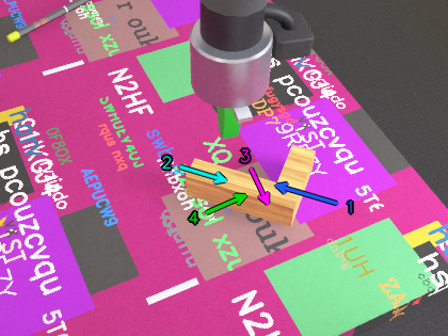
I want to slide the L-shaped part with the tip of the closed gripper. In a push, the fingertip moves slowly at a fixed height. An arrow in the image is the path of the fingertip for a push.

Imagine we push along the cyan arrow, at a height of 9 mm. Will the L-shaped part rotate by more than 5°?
No
